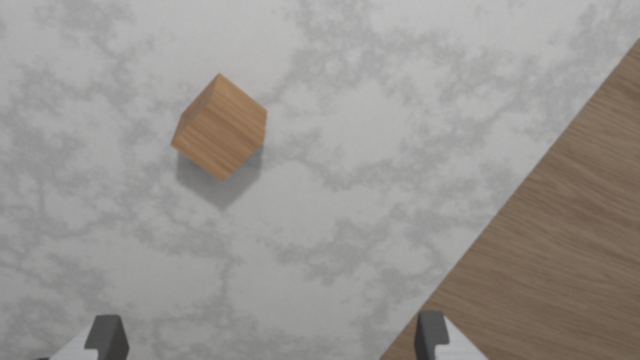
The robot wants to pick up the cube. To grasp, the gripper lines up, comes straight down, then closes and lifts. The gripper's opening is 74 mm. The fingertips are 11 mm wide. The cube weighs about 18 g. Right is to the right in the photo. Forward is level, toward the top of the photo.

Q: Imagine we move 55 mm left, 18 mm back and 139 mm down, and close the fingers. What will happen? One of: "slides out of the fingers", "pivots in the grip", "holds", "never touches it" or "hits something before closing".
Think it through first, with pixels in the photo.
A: Open fingertips: [94, 127] and [250, 126]
Their height above the table: 19 mm
Way in: a finger hits the cube at [250, 148].
Answer: hits something before closing

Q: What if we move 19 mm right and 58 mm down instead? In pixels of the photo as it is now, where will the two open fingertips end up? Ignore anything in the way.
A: [225, 195] and [442, 193]

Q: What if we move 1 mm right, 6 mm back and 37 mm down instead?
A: [163, 252] and [397, 249]
